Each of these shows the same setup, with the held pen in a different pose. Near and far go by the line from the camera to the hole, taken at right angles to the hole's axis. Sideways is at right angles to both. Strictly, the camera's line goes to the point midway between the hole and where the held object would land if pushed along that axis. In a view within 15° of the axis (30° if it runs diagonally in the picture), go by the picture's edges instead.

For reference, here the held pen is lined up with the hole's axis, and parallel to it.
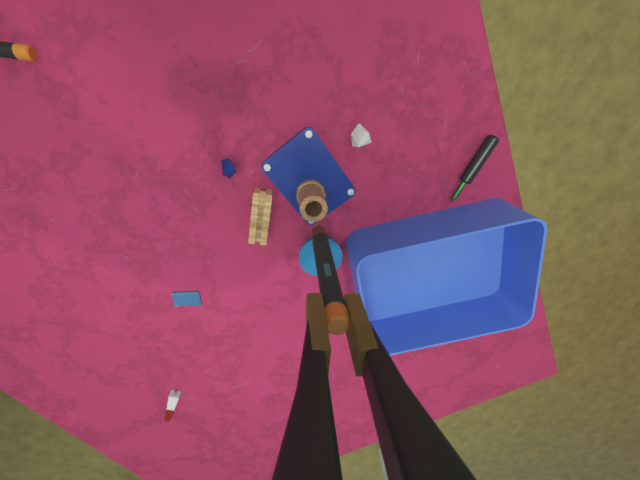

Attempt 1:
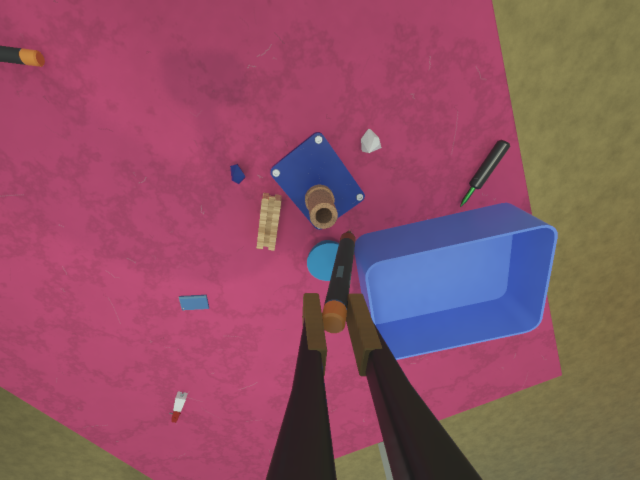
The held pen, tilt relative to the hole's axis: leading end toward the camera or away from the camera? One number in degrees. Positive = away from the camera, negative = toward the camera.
9
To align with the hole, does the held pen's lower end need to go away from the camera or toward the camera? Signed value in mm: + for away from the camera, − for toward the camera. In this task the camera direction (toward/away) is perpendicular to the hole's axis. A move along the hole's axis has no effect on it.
-6

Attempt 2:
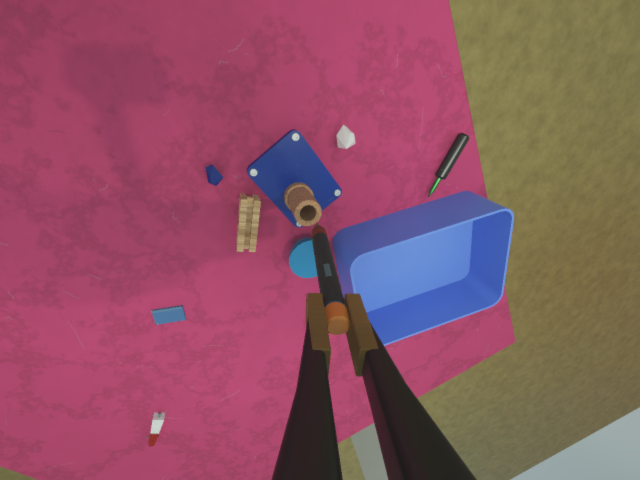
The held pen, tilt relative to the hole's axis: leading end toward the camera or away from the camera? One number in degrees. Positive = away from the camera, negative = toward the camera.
6
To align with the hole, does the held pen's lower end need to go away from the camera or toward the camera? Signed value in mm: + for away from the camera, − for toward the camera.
3

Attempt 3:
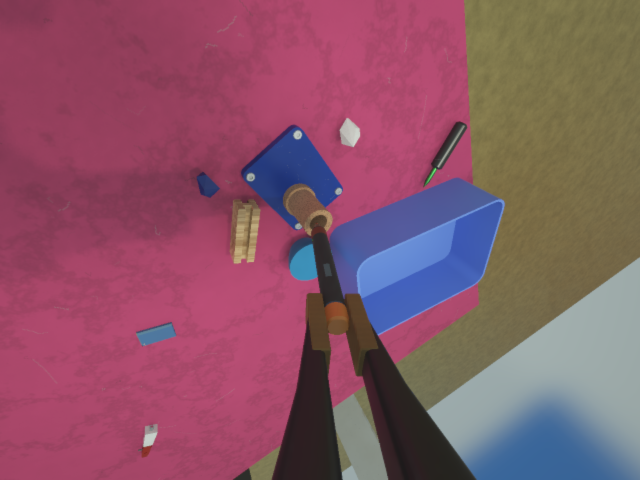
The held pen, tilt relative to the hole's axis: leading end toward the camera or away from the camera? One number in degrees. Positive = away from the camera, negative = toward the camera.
19
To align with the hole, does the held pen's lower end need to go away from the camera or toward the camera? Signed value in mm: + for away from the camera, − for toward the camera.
3

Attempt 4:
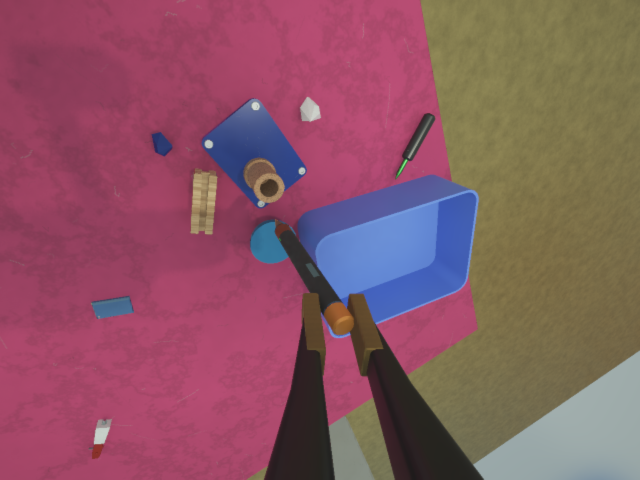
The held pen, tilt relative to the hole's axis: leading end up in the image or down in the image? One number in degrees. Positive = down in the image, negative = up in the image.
-2
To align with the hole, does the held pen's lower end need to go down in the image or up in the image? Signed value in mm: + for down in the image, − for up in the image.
-16

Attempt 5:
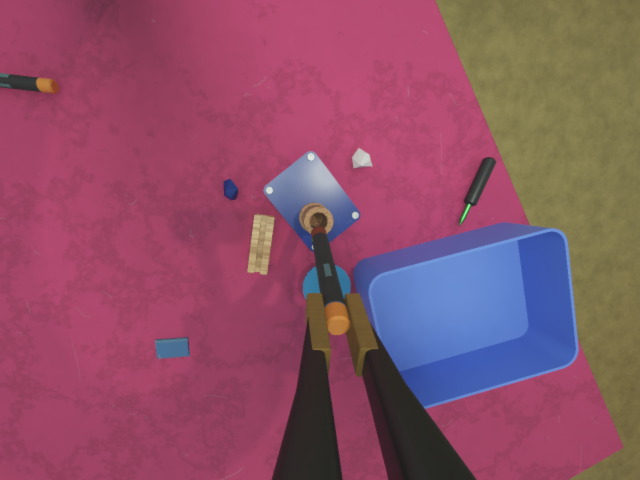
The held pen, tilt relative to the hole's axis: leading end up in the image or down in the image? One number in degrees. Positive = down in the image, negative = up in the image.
-18
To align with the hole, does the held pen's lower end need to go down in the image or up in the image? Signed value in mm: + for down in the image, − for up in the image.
0

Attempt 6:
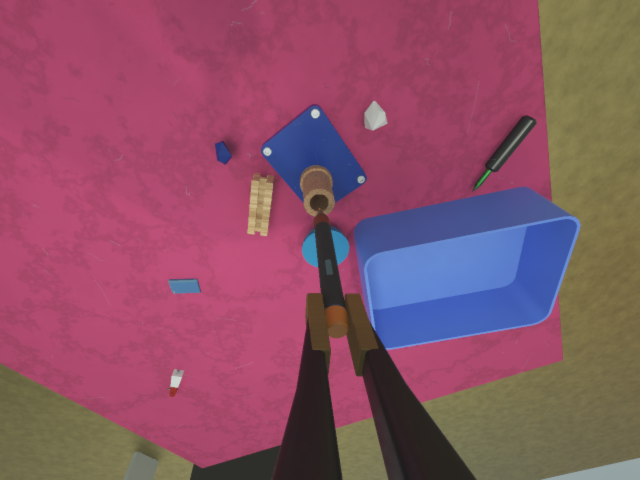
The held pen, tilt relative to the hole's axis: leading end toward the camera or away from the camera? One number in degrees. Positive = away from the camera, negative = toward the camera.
0
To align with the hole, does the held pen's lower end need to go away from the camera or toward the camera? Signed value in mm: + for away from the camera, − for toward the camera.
-1

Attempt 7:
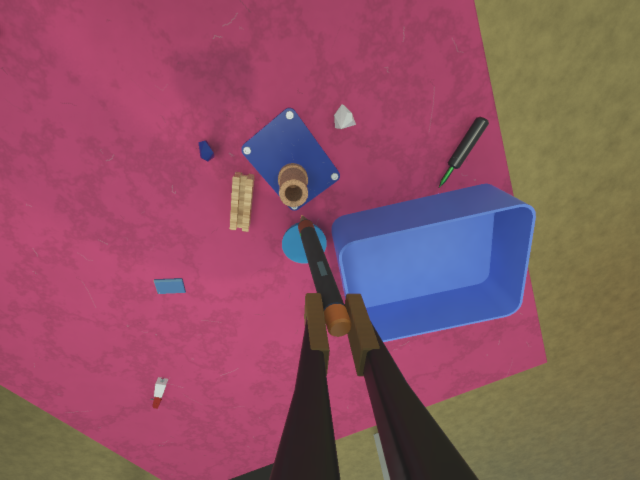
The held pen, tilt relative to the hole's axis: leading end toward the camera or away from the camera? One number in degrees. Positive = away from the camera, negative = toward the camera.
-3
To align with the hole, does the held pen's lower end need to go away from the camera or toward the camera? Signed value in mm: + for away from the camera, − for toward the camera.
-6
